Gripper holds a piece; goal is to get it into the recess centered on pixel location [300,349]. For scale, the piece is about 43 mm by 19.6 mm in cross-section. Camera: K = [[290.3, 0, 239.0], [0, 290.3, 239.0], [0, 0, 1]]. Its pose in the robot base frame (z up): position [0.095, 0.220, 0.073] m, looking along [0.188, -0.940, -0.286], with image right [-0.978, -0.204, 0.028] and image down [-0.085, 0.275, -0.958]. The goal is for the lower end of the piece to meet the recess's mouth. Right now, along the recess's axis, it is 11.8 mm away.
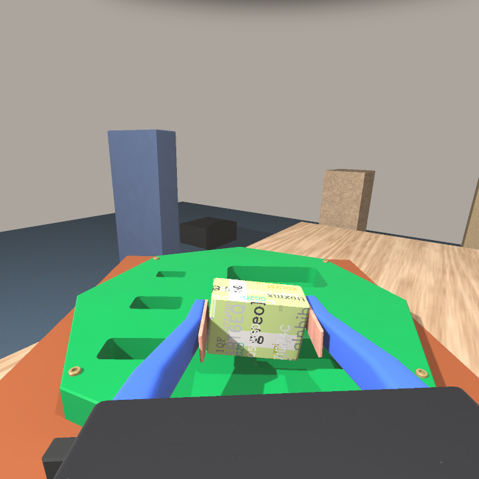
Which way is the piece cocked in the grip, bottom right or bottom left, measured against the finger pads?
Left
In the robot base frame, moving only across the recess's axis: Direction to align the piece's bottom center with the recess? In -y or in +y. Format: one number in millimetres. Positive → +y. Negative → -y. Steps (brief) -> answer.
Move right ≈ 25.1 mm, along [-1.00, -0.03, 0.00]
Move away from the camera ≈ 16.2 mm, along [0.03, -1.00, 0.00]
y: 25.1 × -0.03 + 16.2 × -1.0 = -17.0 mm
So: -17.0
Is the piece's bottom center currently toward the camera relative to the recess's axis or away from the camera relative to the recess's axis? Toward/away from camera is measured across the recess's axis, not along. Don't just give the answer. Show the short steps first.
Bottom at [251, 343], recess at [300, 349]
Gap along the axis ≈ 11.8 mm
Pushed straight in, it lands at [250, 363]
Its miss has a component of 20.5 px toward the camera
Scale that way ≈ 1.27 px/mm
Offset = 20.5 / 1.27 = 16.1 mm
So: Toward
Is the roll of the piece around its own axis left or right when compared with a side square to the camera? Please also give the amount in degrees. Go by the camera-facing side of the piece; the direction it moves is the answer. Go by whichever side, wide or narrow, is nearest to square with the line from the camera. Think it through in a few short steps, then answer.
Across its bottom, its midline runs from [207, 339] to [294, 346]
Square to the camera, that would run from [208, 334] to [295, 351]
So it's rolled about 9° right
So: Right, 9 deg
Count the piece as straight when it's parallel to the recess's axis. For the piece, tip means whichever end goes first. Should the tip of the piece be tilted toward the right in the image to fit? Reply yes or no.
yes
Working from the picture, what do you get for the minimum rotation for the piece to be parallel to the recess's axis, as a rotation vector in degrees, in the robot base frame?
[2, 6, 0]
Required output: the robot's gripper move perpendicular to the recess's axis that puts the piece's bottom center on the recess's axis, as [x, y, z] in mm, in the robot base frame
[-24.6, -17.1, 0.0]
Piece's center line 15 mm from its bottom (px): [255, 317]
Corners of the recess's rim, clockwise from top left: [253, 335], [336, 335], [354, 366], [257, 365]
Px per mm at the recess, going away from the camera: 1.2
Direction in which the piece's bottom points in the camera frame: [-0.12, 0.94, 0.33]
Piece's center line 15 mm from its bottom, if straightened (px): [252, 316]
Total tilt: 6 deg
